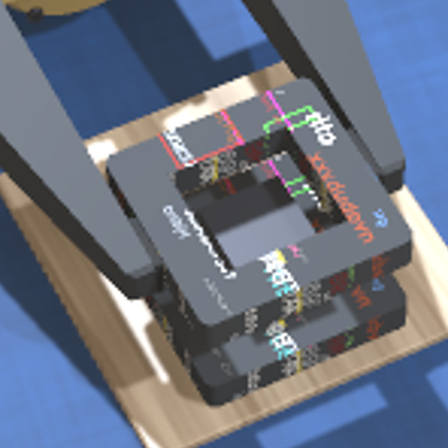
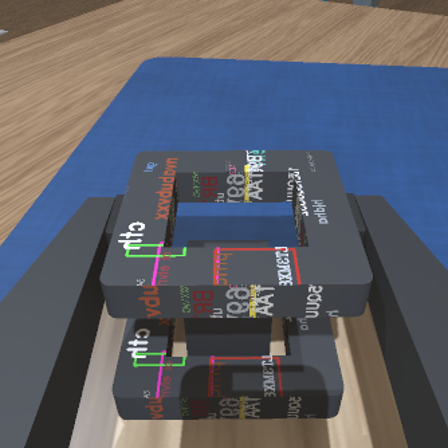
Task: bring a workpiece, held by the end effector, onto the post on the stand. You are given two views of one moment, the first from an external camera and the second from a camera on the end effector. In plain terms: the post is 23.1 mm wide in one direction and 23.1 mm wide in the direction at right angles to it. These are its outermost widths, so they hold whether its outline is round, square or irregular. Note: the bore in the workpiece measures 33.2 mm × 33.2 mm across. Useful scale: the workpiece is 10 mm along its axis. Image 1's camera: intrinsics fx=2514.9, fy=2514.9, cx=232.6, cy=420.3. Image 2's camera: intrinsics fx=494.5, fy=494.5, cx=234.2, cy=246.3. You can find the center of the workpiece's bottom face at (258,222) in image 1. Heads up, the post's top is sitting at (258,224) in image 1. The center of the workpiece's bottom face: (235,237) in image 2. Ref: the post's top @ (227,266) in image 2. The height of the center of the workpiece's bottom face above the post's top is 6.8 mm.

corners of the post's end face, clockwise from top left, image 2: (187,240), (268,239), (273,297), (181,297)
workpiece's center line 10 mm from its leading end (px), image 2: (235,206)
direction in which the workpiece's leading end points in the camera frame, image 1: [0.02, 0.53, 0.85]
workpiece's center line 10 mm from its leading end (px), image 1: (257,198)
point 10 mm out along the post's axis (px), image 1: (258,200)

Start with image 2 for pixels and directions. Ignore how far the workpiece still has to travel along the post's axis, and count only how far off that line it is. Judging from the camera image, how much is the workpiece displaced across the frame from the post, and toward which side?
2 mm toward the right

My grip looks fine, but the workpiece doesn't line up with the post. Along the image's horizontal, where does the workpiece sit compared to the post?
To the right of it.

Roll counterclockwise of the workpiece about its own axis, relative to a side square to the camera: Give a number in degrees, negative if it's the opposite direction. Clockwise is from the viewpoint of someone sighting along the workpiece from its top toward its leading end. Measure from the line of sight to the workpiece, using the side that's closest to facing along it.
1
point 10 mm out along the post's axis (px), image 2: (227,237)
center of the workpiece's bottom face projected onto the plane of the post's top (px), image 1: (258,238)
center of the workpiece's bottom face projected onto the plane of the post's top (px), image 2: (235,257)

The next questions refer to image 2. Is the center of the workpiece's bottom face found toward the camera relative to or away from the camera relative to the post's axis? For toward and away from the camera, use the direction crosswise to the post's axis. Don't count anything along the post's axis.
away

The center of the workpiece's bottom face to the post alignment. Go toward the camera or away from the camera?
toward
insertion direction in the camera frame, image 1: [0.02, 0.53, 0.85]
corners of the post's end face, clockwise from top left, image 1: (197,208), (278,175), (320,239), (238,274)
